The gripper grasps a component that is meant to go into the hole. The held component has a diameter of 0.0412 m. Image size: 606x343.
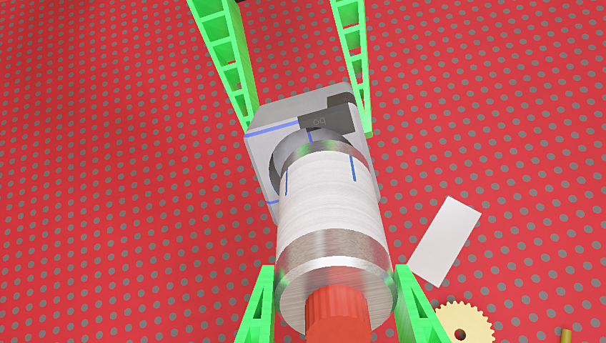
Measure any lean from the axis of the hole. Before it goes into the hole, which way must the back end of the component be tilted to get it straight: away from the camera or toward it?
The back end must be tilted 12° toward the camera.

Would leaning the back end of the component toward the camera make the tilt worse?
No

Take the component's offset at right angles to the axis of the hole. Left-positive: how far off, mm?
-5.0 mm

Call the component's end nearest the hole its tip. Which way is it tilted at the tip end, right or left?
left
